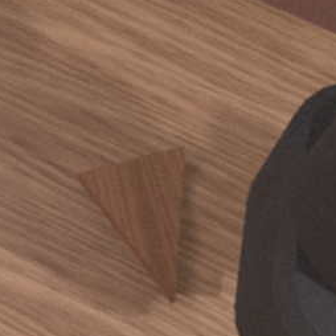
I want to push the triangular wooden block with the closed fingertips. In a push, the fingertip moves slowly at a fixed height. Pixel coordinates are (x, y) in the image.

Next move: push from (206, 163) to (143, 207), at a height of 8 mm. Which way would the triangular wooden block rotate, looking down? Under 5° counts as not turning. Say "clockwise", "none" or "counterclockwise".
counterclockwise
